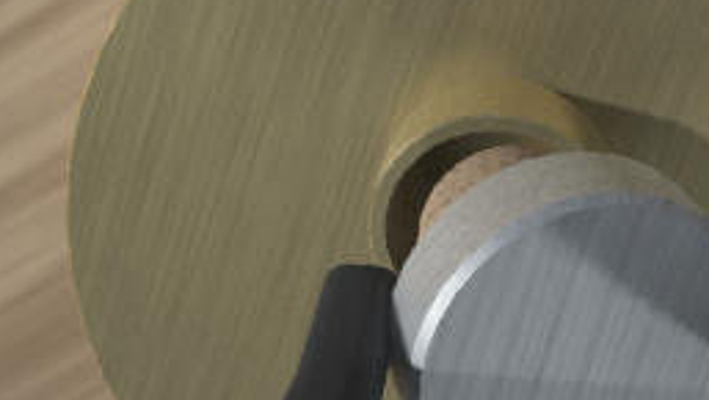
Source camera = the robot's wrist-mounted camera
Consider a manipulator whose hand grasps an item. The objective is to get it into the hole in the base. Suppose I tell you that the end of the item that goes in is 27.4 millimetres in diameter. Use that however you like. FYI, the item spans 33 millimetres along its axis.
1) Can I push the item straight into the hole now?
Not yet. Tilt the item's back end 20° left, pivoting on its leading end. Shift the item 1.1 mm left and 5.3 mm away from the camera. Then slide it straight in.
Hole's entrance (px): (493, 232)
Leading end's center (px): (503, 225)
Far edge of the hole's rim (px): (480, 328)
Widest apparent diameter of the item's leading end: 174 px
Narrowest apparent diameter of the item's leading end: 148 px
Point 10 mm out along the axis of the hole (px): (488, 269)
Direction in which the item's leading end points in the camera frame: [-0.32, -0.26, 0.91]
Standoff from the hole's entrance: 8.3 mm
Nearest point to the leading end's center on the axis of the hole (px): (489, 262)
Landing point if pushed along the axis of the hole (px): (506, 196)
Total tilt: 20°
